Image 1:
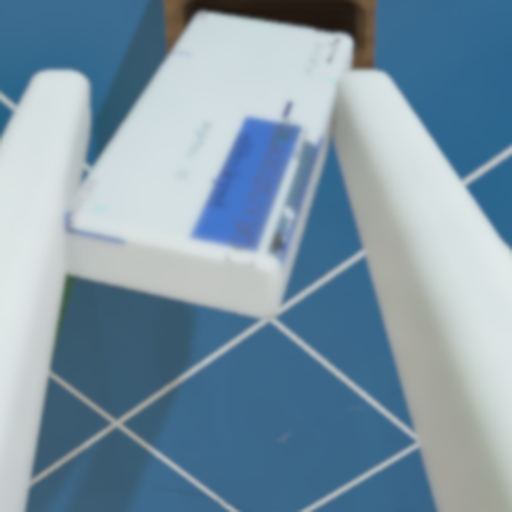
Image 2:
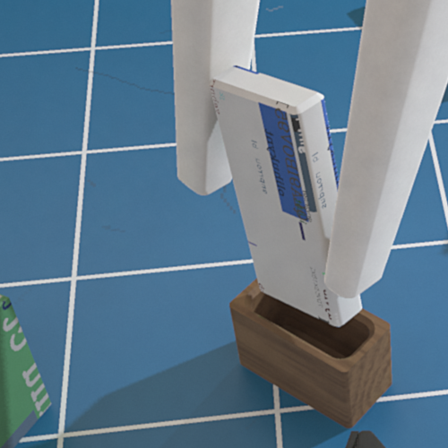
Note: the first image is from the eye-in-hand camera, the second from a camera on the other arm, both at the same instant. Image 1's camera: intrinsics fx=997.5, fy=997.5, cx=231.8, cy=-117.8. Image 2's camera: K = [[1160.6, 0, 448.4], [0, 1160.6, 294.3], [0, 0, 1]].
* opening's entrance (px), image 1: (269,31)
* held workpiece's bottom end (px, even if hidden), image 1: (272,44)
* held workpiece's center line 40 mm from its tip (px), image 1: (186,223)
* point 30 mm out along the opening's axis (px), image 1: (260,168)
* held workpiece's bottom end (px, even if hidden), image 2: (310,301)
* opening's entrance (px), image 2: (309,314)
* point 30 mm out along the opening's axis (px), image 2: (296,204)
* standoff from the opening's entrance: 4 mm
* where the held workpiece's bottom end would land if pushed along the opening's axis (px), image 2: (312,314)
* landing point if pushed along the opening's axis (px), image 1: (273,29)

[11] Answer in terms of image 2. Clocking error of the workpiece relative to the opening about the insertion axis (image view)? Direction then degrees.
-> CW 4 deg

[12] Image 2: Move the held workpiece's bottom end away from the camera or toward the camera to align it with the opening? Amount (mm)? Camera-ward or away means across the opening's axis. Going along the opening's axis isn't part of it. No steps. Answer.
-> 0 mm

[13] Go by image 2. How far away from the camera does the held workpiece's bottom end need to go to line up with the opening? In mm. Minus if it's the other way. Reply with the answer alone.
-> 0

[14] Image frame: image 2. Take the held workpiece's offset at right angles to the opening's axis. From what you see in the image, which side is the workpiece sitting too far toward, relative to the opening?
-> The right

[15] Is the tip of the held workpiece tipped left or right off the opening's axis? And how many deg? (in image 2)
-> right, 5°

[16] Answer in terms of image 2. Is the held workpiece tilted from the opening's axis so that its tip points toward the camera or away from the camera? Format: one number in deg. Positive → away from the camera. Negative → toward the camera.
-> -11

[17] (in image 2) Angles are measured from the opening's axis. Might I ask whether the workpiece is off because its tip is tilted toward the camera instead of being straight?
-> Yes
